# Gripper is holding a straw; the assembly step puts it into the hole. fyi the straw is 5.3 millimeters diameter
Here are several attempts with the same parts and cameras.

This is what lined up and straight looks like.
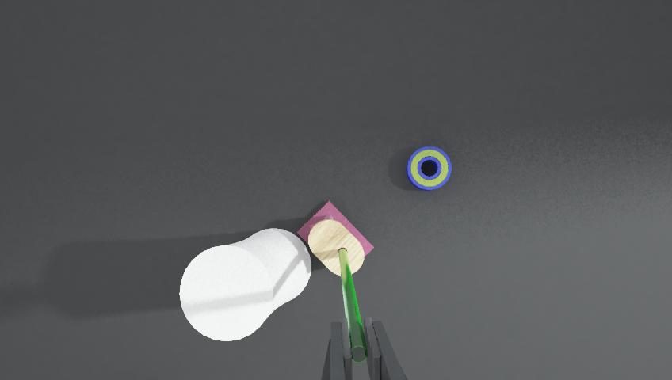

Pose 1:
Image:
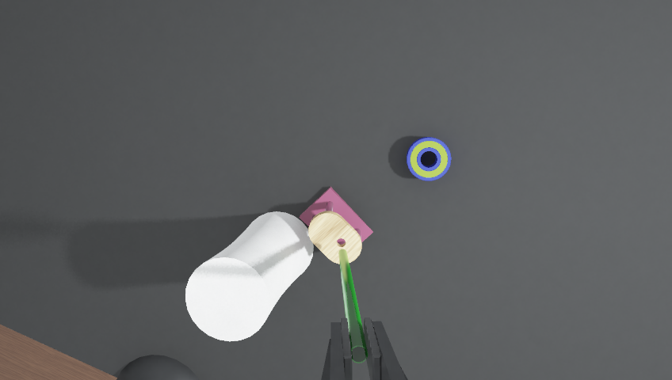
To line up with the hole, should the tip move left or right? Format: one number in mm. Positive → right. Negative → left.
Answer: -1.4
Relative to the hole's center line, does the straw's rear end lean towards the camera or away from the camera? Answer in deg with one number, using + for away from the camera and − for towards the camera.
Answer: -10
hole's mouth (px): [341, 242]

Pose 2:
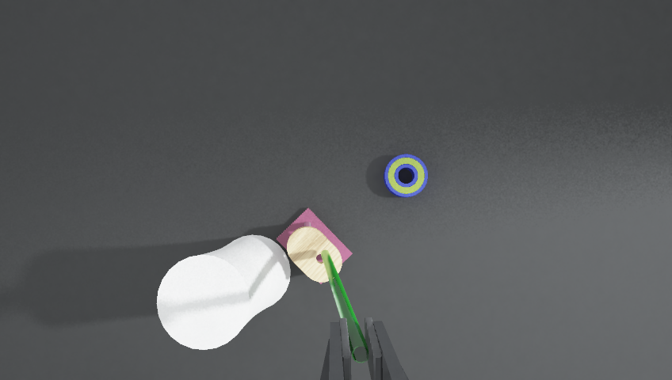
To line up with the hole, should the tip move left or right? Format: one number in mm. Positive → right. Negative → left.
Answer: -2.6
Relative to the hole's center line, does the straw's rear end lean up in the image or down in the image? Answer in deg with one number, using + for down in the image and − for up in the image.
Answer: 0
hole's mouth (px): [320, 258]

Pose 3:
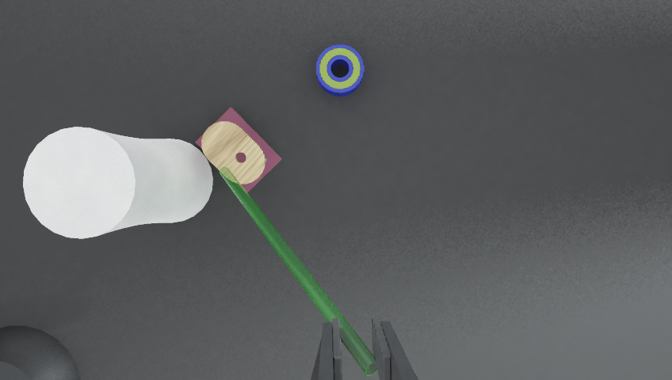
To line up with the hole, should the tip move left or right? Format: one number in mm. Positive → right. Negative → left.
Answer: 8.6
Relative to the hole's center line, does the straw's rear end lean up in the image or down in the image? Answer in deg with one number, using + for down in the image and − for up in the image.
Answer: 18
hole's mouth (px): [240, 157]

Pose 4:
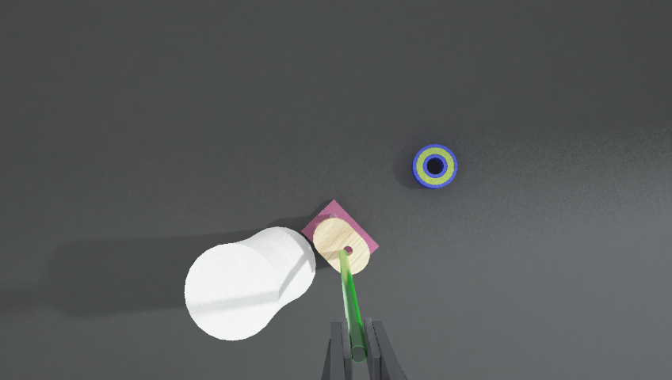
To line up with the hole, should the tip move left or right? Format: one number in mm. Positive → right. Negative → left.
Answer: 2.9
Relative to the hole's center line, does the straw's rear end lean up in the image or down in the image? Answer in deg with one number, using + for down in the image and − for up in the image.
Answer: 0
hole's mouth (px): [347, 250]
